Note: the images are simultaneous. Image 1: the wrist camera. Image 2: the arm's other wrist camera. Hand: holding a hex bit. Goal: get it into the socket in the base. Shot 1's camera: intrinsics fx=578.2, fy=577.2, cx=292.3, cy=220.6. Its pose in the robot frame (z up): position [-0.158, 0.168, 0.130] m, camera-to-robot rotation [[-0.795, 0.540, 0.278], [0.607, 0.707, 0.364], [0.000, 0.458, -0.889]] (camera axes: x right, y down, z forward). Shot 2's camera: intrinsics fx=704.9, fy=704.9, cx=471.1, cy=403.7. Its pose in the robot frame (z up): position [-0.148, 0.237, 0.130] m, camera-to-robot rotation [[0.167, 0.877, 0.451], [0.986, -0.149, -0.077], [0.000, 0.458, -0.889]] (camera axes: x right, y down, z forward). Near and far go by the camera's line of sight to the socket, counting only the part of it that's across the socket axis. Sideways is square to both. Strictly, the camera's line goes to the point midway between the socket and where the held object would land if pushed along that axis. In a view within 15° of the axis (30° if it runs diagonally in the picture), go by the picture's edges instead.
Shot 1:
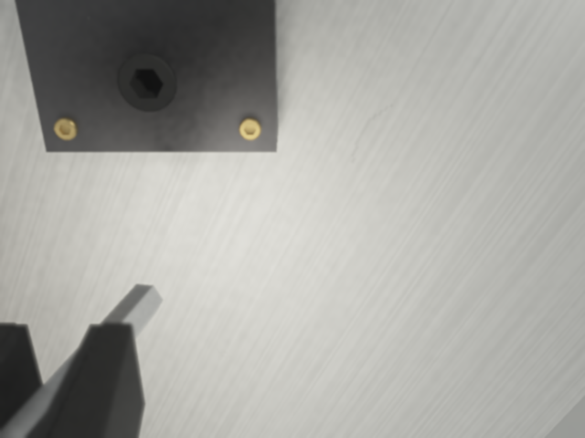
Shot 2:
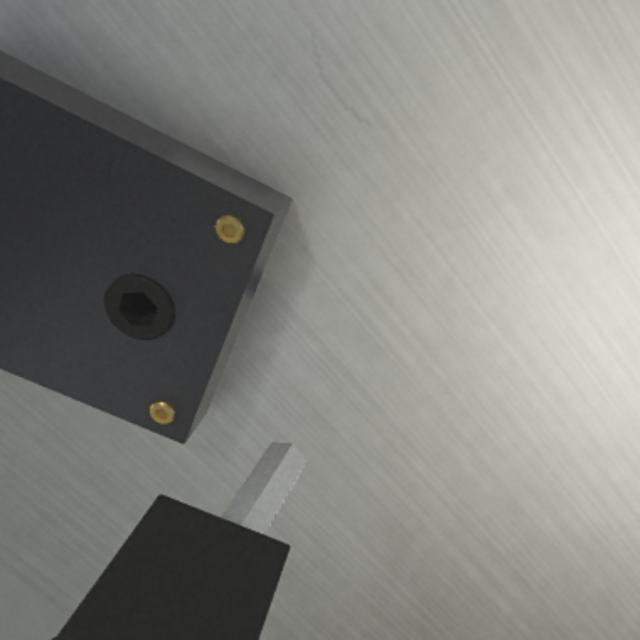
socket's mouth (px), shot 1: (146, 83)
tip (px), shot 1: (147, 297)
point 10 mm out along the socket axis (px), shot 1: (134, 97)
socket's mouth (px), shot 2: (137, 309)
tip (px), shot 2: (287, 456)
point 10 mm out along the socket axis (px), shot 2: (111, 330)
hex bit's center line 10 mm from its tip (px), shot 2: (258, 501)
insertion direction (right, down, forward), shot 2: [0.00, -0.46, 0.89]
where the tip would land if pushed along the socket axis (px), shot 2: (321, 379)
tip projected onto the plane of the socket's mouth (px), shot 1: (173, 229)
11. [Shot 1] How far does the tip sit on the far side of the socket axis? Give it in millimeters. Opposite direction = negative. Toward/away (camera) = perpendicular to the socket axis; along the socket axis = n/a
+26.8
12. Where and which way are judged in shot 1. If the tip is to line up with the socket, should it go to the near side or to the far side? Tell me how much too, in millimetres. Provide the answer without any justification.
near side, 26.8 mm
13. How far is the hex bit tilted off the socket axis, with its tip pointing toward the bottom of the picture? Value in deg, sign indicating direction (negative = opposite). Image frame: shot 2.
-6
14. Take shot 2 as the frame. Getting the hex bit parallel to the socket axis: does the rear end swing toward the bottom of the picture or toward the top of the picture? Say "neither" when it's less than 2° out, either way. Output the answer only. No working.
up
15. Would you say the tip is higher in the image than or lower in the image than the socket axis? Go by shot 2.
lower
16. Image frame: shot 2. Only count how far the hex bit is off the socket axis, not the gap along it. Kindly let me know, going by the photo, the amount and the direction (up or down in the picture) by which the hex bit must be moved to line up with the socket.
Up, 13.3 mm
